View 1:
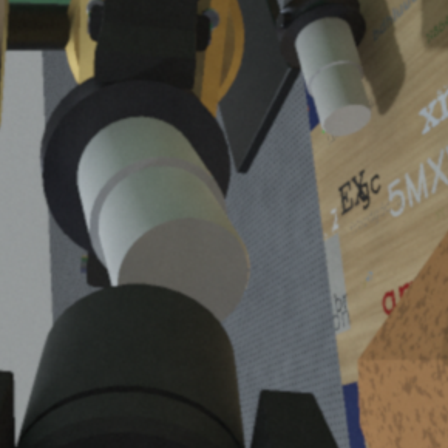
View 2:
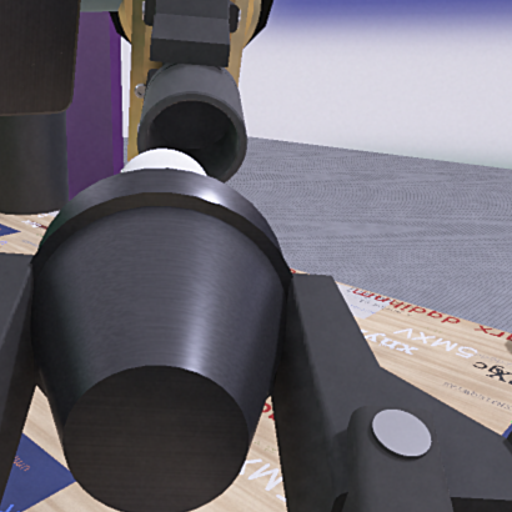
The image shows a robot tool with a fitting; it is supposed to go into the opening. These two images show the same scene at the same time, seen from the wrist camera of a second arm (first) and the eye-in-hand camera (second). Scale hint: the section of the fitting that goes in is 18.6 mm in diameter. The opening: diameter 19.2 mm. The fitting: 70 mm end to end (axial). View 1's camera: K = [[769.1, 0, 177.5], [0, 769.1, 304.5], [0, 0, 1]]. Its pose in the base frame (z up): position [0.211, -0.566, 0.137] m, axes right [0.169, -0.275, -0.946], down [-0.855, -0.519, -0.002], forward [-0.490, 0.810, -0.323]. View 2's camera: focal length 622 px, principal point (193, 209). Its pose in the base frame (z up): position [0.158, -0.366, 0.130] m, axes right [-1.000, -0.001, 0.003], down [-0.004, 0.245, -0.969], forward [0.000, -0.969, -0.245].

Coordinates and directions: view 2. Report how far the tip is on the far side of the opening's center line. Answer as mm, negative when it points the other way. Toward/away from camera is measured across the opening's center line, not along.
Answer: 4.9
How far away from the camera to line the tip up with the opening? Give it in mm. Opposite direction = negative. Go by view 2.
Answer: -4.9
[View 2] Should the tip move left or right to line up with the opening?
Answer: right
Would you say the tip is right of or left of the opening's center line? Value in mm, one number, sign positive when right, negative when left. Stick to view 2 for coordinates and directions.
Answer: -5.3
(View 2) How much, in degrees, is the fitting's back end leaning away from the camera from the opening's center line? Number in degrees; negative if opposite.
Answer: -11
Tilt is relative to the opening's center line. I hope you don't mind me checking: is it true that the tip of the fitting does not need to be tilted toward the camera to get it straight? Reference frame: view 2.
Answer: No
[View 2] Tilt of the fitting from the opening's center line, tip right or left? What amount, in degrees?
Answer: left, 2 degrees
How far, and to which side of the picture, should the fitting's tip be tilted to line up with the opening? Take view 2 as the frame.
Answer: 2° to the right
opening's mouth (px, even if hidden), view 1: (139, 366)
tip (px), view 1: (183, 280)
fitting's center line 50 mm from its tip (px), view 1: (130, 159)
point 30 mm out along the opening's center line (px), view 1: (147, 256)
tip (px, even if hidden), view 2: (162, 194)
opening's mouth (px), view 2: (192, 144)
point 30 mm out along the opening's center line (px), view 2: (191, 220)
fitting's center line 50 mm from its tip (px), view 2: (159, 328)
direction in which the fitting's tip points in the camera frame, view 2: [-0.04, -0.33, 0.94]
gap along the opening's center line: 13.2 mm
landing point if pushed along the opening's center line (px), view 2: (165, 164)
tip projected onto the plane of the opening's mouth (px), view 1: (184, 333)
